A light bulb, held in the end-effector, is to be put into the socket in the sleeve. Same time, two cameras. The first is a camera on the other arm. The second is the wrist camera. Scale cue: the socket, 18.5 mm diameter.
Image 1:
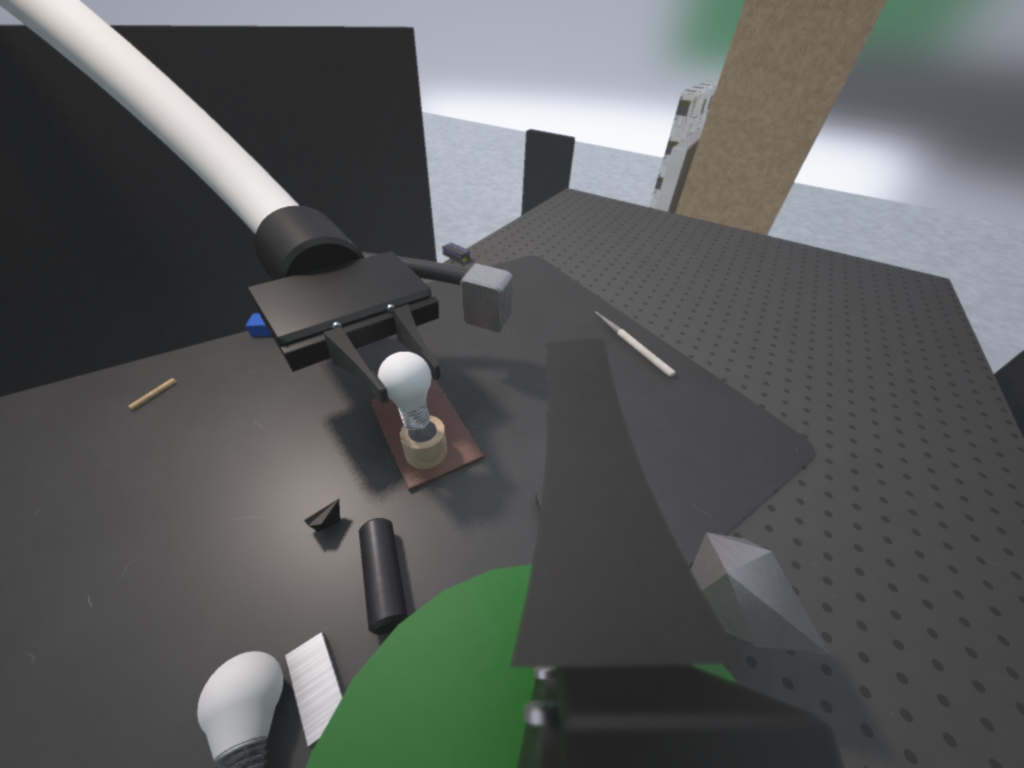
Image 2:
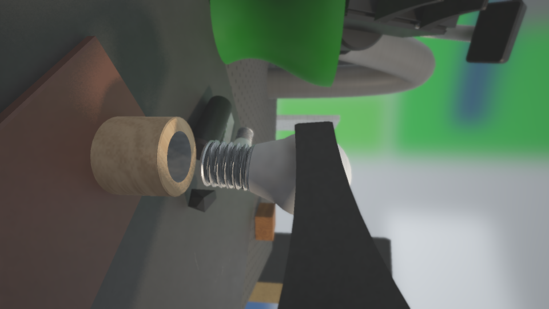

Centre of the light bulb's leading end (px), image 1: (416, 421)
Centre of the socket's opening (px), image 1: (422, 430)
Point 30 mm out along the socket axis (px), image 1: (416, 398)
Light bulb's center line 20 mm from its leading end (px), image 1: (410, 397)
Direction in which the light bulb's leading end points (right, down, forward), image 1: [0.03, 0.76, 0.65]
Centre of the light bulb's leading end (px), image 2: (208, 162)
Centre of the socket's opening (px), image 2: (180, 156)
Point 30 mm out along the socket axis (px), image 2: (262, 158)
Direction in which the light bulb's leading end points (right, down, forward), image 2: [-0.99, -0.11, 0.12]
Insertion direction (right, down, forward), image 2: [-1.00, -0.02, 0.09]
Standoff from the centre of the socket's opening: 10.0 mm
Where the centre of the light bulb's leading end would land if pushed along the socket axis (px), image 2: (181, 161)
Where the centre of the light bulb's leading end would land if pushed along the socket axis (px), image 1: (418, 431)
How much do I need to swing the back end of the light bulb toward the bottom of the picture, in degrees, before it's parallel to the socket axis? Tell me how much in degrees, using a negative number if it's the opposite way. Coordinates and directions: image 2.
-5
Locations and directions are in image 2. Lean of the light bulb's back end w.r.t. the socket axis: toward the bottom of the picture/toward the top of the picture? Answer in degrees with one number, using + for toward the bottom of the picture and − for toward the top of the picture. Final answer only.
+5
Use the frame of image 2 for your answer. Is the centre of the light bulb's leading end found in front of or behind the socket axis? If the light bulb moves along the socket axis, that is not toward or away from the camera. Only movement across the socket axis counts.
Behind
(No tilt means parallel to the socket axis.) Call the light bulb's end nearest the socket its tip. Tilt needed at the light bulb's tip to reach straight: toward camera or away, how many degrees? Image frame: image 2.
Toward, 2°
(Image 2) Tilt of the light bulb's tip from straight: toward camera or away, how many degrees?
Away, 2°
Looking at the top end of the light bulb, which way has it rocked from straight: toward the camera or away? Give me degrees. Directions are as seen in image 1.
Away from the camera, 5°
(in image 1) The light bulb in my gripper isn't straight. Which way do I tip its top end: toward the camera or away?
Toward the camera.
